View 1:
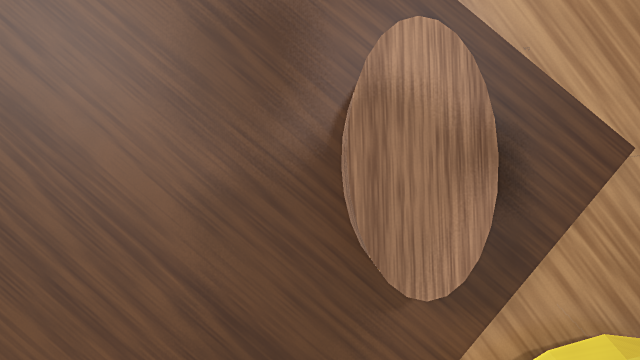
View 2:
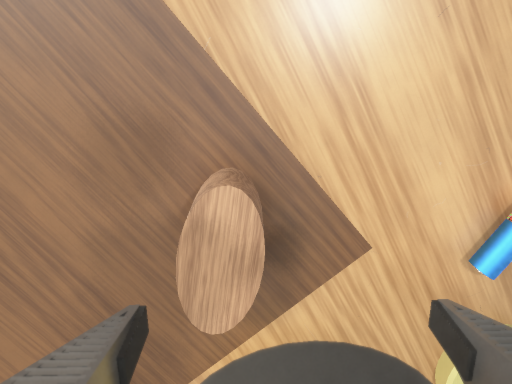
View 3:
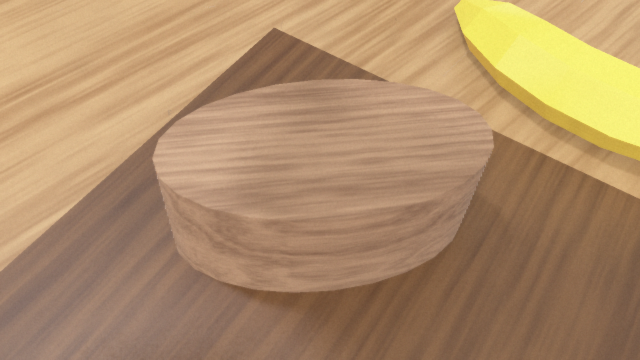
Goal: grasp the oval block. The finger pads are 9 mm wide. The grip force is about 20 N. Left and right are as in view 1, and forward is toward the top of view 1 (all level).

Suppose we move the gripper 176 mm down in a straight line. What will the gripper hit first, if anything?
The oval block
